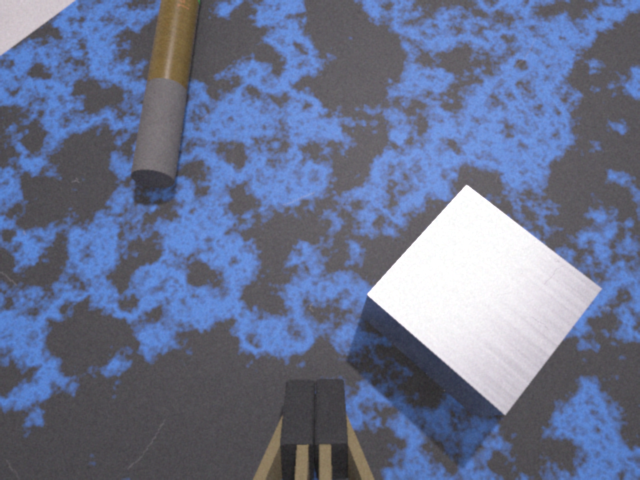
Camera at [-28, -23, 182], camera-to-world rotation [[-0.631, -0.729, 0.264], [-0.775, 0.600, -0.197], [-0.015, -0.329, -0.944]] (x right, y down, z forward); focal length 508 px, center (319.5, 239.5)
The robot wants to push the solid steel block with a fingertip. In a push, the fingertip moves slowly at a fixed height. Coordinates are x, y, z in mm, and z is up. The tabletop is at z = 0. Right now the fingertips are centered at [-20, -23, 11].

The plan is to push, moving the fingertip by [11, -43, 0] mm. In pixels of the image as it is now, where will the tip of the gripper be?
[392, 287]

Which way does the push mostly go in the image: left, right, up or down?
up

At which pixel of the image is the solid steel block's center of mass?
[469, 303]

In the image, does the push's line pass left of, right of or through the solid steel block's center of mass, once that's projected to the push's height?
Left of it

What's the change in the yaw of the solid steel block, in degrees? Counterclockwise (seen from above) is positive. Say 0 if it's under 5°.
-27
